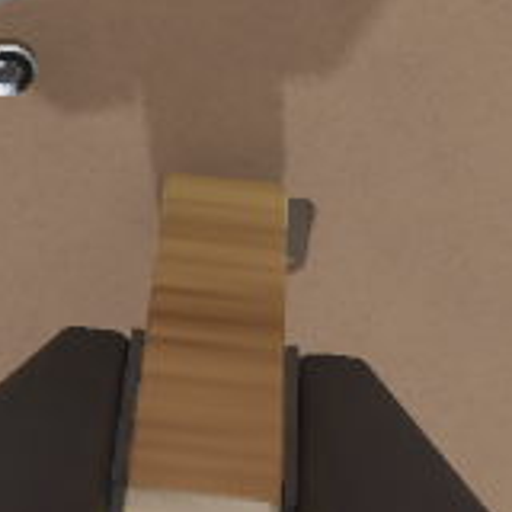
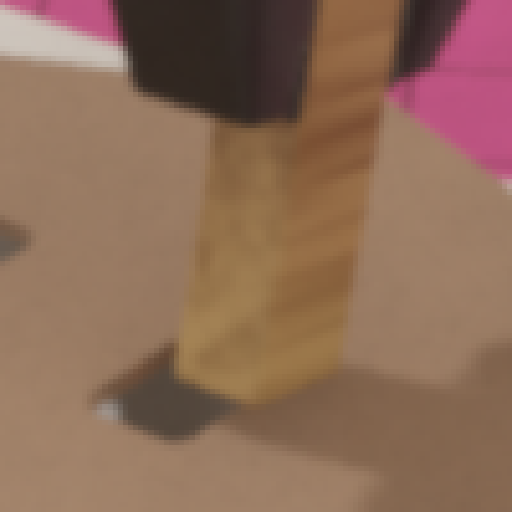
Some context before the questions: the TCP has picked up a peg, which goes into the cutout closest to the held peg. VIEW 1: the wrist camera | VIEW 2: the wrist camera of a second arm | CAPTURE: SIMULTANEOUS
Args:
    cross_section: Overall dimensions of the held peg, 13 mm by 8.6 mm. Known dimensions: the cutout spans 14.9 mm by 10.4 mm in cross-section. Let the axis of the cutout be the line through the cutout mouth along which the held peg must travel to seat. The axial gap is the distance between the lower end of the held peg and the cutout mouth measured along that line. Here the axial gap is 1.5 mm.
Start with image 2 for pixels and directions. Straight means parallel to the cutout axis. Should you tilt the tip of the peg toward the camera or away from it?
away
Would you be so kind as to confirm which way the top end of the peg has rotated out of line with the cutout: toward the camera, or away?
Away
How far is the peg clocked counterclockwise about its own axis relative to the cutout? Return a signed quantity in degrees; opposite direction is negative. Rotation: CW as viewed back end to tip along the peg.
2.7
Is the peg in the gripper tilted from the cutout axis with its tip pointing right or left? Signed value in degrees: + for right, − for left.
-7.1
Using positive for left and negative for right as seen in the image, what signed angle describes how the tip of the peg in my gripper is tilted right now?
7.1°
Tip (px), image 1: [223, 208]
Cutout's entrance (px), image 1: [244, 236]
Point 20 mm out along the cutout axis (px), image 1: [280, 367]
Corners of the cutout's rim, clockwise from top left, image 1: [184, 198], [318, 200], [302, 273], [172, 273]
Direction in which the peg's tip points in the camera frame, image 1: [0.07, -0.48, 0.87]
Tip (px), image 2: [257, 374]
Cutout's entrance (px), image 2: [184, 386]
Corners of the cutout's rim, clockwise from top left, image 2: [79, 403], [190, 331], [288, 370], [178, 445]
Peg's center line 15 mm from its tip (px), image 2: [284, 203]
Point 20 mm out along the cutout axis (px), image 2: [186, 173]
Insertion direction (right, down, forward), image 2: [0.03, 0.82, 0.57]
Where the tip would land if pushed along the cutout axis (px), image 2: [257, 389]
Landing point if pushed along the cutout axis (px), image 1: [221, 200]
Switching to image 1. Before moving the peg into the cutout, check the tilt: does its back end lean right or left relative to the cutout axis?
Left
